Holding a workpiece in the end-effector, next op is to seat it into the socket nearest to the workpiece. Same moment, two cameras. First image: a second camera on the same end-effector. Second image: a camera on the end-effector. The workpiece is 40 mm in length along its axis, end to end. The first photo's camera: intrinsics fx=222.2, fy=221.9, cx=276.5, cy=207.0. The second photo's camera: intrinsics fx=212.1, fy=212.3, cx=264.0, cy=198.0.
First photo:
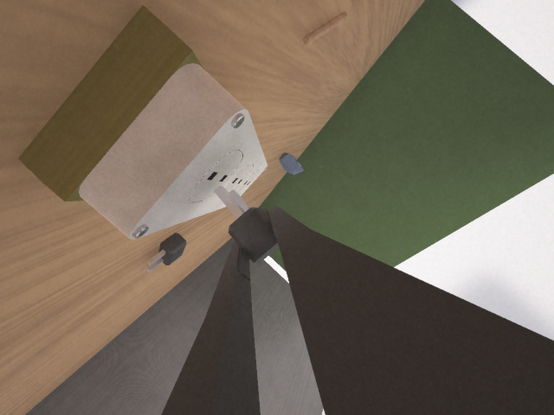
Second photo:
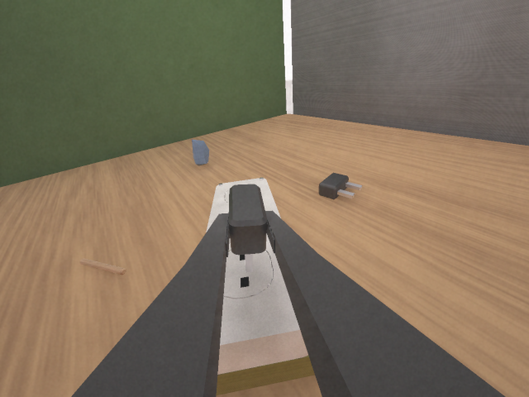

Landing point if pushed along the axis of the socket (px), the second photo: (249, 261)
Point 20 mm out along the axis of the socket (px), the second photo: (238, 242)
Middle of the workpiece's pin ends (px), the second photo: (247, 254)
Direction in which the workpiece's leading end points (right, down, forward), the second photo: [-0.02, 0.85, 0.53]
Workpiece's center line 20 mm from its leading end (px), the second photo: (247, 229)
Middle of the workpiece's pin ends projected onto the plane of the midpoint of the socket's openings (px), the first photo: (216, 182)

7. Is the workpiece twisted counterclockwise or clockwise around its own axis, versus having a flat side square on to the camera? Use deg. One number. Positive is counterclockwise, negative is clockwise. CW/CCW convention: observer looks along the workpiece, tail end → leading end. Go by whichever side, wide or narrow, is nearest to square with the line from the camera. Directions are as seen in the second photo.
2.3

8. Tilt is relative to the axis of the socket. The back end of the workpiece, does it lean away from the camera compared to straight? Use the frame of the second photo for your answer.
No

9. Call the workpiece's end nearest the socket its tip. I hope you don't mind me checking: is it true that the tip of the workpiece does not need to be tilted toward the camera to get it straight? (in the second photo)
No
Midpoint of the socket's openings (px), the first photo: (218, 177)

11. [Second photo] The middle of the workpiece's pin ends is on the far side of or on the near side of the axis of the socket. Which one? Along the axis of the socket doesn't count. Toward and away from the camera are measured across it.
Far side

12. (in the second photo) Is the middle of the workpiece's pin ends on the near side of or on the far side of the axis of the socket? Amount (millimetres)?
4.7 mm to the far side
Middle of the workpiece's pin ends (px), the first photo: (225, 190)
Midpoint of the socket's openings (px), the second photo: (244, 268)

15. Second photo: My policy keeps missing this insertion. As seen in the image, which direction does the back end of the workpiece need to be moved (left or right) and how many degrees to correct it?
Left, 5.9 degrees

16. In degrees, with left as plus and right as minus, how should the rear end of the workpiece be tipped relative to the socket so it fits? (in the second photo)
+5.9°
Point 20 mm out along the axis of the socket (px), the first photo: (247, 203)
